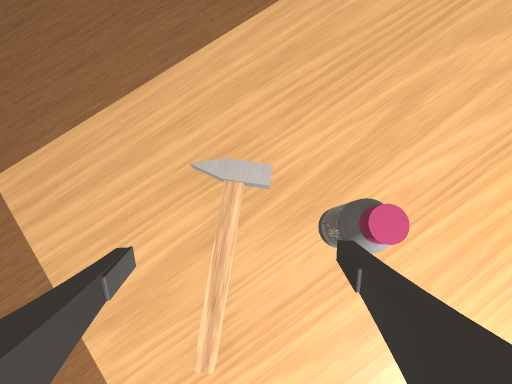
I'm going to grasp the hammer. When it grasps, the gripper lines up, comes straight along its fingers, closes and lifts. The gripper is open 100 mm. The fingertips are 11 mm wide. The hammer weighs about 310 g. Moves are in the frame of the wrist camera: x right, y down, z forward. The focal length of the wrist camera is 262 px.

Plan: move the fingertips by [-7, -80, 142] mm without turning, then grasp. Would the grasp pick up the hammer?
No

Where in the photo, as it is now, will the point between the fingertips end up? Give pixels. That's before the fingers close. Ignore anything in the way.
[239, 144]

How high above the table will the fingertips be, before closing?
29 mm

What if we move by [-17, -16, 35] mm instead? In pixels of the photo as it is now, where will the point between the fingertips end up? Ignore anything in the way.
[213, 215]

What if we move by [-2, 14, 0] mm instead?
[231, 280]

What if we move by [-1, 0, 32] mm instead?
[239, 240]

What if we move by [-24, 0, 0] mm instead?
[188, 253]
